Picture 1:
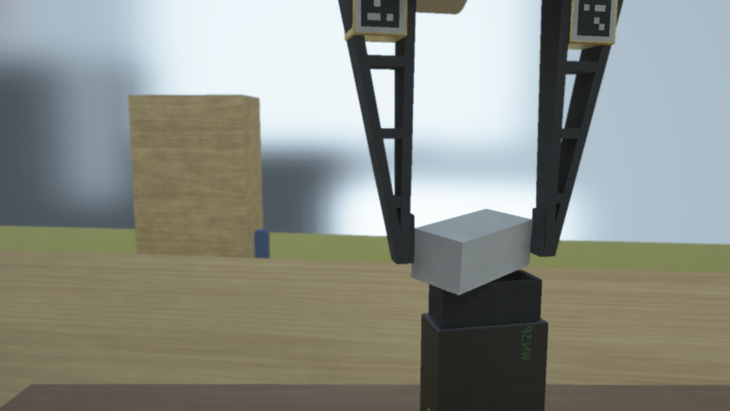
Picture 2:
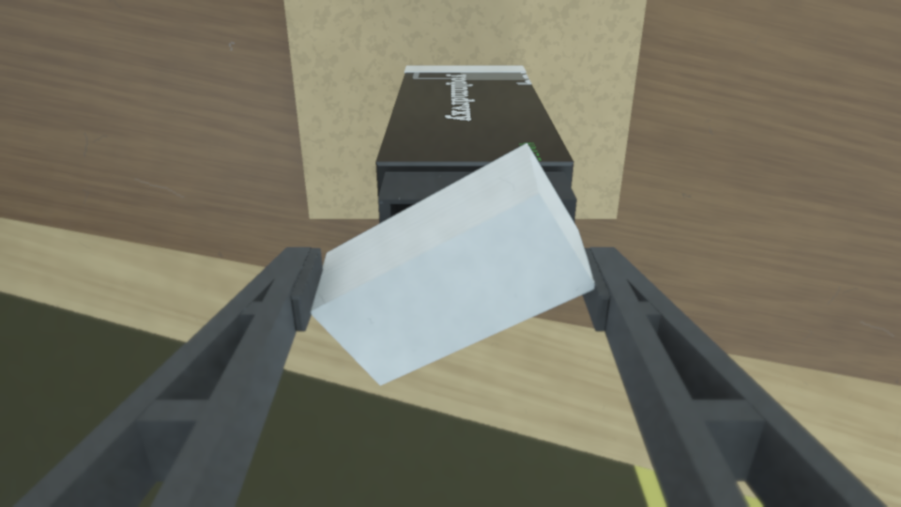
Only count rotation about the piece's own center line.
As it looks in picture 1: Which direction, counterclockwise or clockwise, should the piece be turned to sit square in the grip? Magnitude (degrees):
31.7 degrees clockwise

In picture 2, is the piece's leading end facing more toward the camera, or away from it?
away
